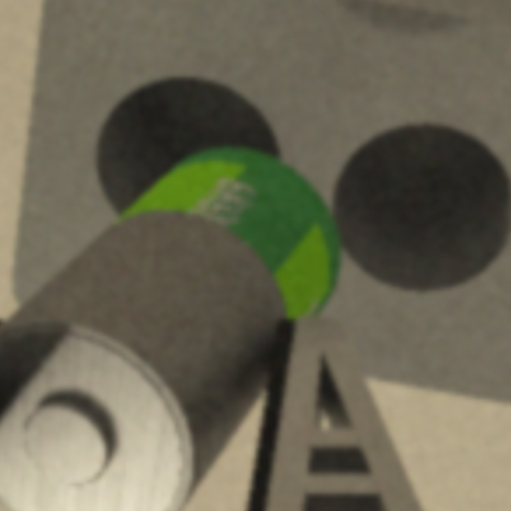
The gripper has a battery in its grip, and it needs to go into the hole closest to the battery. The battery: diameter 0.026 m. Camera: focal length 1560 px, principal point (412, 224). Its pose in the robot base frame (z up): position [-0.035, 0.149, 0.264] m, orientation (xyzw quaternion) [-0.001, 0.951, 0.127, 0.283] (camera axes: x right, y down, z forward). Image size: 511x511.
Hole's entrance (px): (189, 165)
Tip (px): (244, 242)
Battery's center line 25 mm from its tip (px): (168, 328)
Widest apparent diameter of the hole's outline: 188 px
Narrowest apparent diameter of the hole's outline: 170 px
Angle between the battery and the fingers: 14°
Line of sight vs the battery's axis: 31°
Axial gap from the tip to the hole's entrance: 25.7 mm
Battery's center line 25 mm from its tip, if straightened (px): (222, 336)
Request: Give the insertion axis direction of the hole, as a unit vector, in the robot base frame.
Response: [0.52, -0.17, -0.84]
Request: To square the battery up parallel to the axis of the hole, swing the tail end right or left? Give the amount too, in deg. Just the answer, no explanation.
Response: 14° right
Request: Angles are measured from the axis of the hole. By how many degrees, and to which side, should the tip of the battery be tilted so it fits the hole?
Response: 14° to the left
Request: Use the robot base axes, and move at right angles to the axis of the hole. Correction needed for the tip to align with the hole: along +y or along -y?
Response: -y
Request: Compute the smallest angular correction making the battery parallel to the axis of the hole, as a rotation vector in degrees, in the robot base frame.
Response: [-3, -14, 1]
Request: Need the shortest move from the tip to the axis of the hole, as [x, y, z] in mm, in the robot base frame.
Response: [8.7, -1.0, 5.6]
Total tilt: 14°
